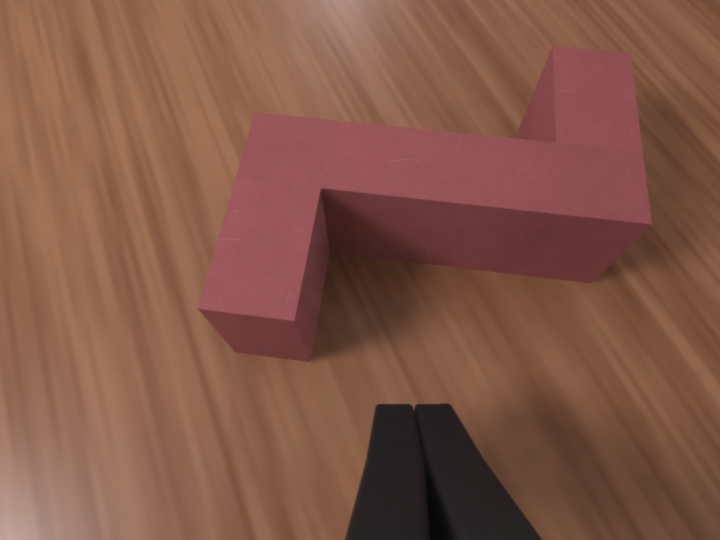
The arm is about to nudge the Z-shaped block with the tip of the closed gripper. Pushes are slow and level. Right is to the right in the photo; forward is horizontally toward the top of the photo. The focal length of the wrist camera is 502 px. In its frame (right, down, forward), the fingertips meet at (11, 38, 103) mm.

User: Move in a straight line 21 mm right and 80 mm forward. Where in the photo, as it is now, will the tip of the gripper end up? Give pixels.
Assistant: (478, 139)

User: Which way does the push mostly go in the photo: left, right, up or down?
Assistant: up

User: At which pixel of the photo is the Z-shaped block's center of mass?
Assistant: (432, 202)

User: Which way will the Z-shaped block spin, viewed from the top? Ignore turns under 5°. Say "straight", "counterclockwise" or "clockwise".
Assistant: counterclockwise
